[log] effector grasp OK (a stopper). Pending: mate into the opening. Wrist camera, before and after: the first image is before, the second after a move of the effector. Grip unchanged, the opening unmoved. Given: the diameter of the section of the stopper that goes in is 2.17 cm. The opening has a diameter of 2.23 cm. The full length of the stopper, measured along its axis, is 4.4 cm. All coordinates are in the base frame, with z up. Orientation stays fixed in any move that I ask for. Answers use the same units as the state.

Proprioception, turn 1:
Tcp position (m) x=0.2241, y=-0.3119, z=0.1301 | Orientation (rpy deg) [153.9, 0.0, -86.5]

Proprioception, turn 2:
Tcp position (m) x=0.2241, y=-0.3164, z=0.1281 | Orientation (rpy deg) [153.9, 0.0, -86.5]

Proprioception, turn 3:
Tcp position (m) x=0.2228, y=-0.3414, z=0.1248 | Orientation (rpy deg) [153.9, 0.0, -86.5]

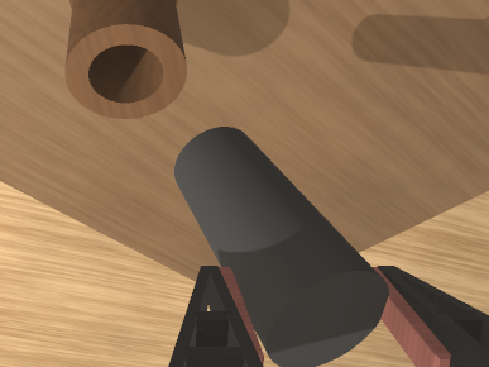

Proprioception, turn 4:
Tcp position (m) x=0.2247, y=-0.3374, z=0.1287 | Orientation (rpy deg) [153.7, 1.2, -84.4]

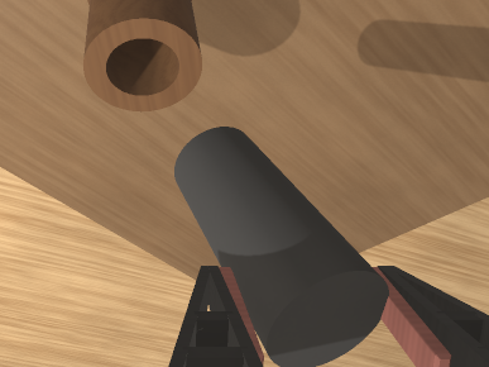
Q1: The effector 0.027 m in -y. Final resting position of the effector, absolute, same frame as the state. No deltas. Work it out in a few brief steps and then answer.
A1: Now at x=0.2247, y=-0.3374, z=0.1287
Move by x=0.0000, y=-0.0270, z=0.0000
x: 0.2247 + 0.0000 = 0.2247
y: -0.3374 - 0.0270 = -0.3644
z: 0.1287 + 0.0000 = 0.1287
Answer: x=0.2247, y=-0.3644, z=0.1287
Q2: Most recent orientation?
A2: [153.7, 1.2, -84.4]
